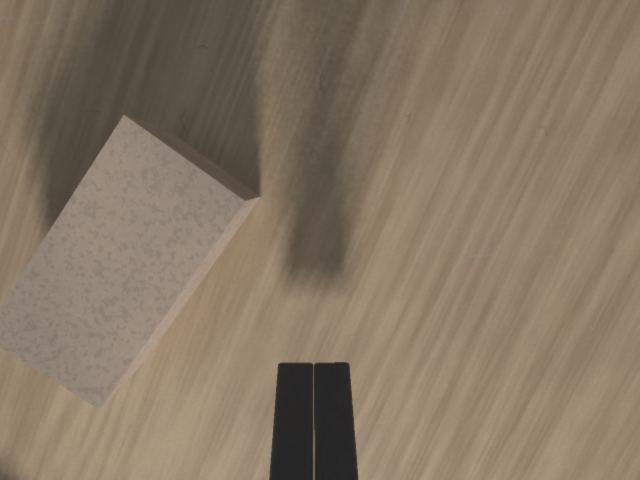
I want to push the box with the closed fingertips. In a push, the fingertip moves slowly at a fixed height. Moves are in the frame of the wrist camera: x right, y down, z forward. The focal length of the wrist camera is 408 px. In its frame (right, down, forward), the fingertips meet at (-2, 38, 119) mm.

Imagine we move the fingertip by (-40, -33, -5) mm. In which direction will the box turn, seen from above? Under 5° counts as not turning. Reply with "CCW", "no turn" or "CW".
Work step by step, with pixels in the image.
The push goes from (313, 368) to (170, 256).
In the image, it goes mostly left.
The center of mass is at (136, 258).
The push's line passes above the center of mass.
Pushing left, above the center of mass, turns it counterclockwise.
Answer: CCW

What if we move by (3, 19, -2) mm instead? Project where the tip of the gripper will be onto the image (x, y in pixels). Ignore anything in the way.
(323, 437)
